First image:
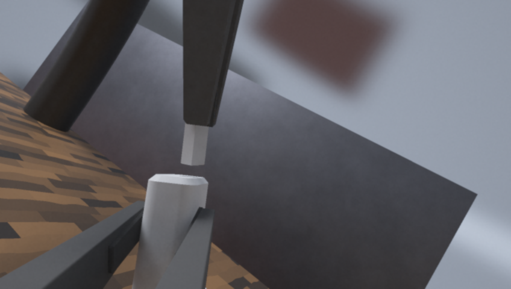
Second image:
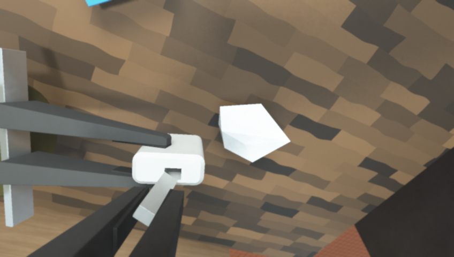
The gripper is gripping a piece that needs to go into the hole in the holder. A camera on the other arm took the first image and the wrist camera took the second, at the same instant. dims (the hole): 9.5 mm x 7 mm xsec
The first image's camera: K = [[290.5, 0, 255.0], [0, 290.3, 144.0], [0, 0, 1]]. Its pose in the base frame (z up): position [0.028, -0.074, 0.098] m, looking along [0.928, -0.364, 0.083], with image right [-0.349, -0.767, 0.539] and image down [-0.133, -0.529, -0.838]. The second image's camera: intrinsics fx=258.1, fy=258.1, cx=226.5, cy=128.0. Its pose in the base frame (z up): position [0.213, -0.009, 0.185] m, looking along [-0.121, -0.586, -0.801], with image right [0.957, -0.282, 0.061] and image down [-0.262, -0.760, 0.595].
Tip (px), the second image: [168, 180]
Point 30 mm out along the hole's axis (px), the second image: [167, 197]
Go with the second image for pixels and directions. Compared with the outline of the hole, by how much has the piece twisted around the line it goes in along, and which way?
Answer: Clockwise, 30°.
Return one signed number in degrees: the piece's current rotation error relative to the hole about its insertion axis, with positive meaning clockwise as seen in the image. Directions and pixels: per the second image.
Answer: 30
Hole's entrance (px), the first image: [188, 176]
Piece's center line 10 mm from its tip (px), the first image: [195, 142]
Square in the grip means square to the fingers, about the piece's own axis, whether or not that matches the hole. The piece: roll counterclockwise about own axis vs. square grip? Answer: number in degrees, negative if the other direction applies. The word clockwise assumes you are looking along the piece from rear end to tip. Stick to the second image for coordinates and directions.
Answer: -30
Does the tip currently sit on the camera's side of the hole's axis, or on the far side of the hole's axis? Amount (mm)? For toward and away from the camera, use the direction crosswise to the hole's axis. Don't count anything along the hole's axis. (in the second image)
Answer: 1.8 mm to the far side
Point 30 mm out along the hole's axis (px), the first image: [197, 111]
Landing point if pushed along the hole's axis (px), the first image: [190, 177]
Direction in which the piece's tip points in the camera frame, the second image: [0.02, -0.18, 0.98]
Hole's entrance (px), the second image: [172, 173]
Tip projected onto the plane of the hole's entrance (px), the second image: [169, 176]
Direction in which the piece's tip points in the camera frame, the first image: [-0.12, 0.99, 0.04]
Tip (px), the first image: [192, 164]
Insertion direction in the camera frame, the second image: [-0.12, -0.18, 0.98]
